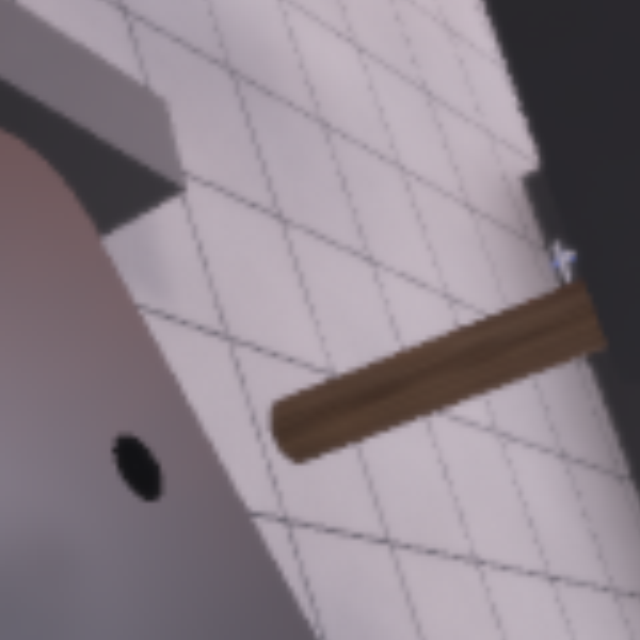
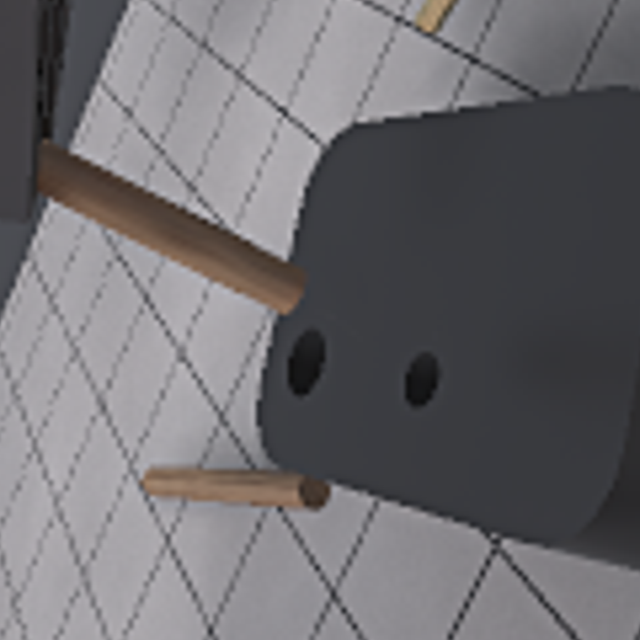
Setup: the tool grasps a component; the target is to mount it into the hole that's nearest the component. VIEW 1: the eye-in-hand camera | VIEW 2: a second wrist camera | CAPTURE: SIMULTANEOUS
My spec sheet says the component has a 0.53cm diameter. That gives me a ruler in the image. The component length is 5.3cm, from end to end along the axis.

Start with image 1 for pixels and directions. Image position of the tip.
(292, 430)

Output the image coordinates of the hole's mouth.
(138, 467)

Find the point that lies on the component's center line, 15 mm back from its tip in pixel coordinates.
(454, 367)

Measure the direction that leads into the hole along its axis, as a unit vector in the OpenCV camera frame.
[-0.88, 0.46, 0.15]

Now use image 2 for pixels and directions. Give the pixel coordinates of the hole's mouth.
(421, 380)

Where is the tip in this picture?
(292, 291)

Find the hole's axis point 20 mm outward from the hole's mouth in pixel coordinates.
(255, 333)

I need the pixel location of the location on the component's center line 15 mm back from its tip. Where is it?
(167, 229)

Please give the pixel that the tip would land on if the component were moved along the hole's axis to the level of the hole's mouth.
(415, 328)

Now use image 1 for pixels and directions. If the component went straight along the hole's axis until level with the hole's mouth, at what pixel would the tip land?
(125, 518)

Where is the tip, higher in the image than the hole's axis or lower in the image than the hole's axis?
Lower

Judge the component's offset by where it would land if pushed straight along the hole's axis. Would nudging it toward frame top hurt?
No

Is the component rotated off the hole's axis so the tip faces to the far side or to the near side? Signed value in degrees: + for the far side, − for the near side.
10.2

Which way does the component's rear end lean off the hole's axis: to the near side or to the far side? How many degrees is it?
10.2 degrees to the near side

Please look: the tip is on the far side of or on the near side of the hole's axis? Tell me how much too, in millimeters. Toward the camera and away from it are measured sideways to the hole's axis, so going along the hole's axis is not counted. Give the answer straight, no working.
5.4 mm to the near side

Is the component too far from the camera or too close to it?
Too close to the camera, by 5.4 mm.

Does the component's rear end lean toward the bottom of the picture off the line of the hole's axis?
Yes

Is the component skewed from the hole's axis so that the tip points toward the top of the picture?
Yes

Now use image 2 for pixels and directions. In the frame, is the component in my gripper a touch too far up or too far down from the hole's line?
up

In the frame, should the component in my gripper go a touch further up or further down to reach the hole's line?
down
